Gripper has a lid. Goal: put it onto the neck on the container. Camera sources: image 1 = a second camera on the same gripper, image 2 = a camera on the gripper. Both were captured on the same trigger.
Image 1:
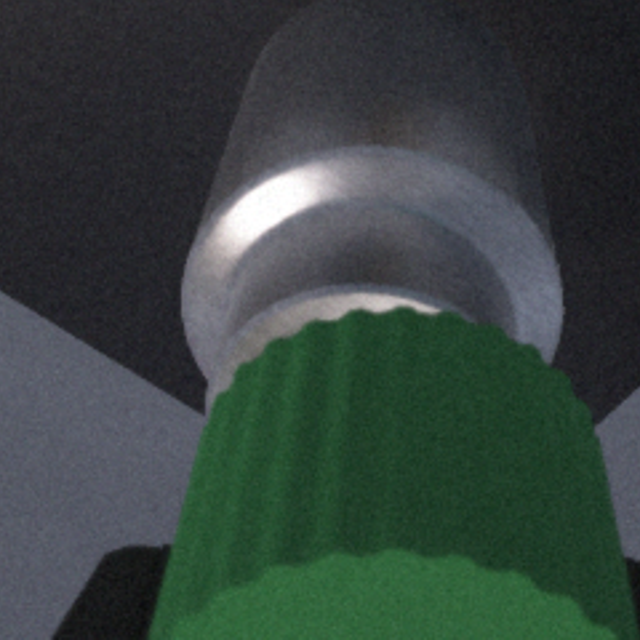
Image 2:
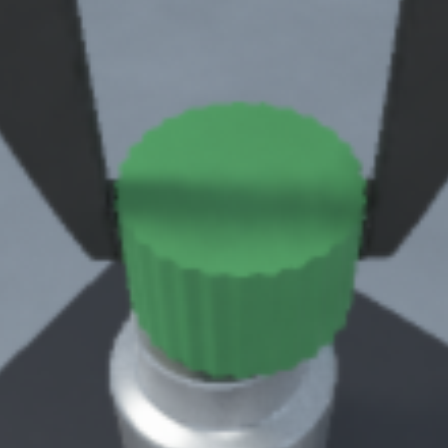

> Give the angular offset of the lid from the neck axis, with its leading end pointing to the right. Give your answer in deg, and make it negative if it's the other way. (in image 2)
0
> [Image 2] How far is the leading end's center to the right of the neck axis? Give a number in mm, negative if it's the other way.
4.5
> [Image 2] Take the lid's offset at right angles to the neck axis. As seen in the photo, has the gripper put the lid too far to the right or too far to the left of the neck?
It has put it too far to the right.
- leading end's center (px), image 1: (400, 472)
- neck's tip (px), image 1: (364, 421)
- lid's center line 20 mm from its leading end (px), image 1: (395, 631)
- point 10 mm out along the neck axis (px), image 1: (359, 486)
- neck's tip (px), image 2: (220, 311)
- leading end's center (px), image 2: (241, 287)
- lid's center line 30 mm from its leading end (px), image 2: (240, 185)
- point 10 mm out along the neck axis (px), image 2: (219, 281)
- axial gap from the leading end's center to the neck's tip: 7.9 mm
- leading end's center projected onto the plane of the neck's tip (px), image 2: (241, 310)
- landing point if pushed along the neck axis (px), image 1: (401, 421)
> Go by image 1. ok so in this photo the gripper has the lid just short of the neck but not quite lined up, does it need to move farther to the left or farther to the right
farther to the left
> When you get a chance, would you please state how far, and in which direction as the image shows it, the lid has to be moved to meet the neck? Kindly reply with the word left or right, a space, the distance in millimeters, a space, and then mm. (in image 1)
left 4.4 mm
